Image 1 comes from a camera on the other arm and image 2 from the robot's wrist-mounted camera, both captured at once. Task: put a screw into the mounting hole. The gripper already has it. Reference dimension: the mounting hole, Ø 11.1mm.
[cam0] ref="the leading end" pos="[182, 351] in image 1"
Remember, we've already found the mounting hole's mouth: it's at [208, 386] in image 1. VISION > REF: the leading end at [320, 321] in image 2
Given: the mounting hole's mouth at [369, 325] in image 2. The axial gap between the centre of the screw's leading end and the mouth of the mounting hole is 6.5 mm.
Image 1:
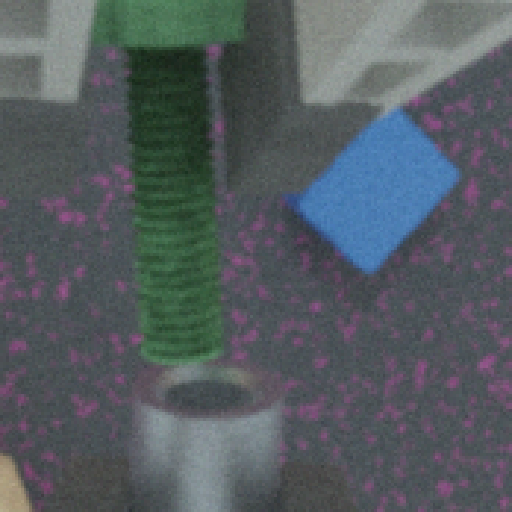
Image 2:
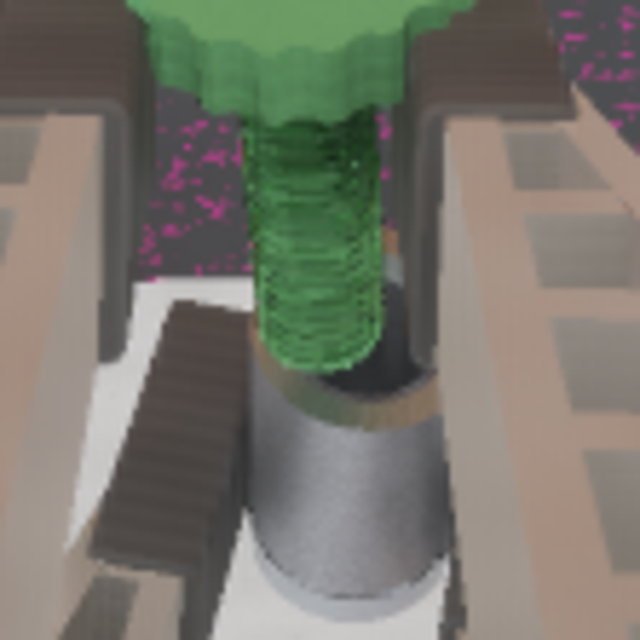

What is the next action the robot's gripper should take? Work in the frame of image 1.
Tilt the screw's tail end 4 degrees right and 3 degrees to the near side, pivoting on its leading end. Move the screw 3.3 mm right and 4.6 mm to the far side. Then slide it straight in.
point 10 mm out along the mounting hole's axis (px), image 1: [211, 310]
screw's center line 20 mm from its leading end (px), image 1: [173, 184]
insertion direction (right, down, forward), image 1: [-0.05, 0.92, 0.38]
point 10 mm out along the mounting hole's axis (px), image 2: [374, 252]
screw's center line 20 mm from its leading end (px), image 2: [310, 149]
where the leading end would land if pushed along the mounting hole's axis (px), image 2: [318, 367]
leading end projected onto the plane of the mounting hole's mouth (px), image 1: [181, 401]
